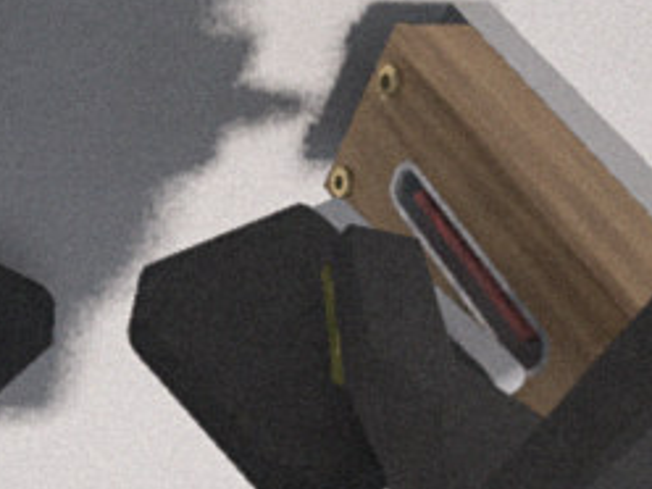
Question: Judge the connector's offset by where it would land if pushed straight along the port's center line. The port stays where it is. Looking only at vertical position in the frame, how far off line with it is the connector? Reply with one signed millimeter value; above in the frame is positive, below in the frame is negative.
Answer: -2.8 mm

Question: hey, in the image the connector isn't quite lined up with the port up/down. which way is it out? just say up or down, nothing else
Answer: down

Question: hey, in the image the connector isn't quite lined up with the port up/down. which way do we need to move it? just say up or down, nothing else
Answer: up

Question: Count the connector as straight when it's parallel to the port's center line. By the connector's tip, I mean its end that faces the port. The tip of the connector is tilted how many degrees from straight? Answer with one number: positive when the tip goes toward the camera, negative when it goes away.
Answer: -13.0°

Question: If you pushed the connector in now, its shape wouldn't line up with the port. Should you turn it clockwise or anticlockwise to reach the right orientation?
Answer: Turn it anticlockwise.

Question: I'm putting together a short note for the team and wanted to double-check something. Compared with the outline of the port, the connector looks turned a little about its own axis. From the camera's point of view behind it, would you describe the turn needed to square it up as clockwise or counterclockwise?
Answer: Counterclockwise

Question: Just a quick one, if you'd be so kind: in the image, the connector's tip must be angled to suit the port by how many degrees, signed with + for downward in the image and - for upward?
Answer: +14.6°
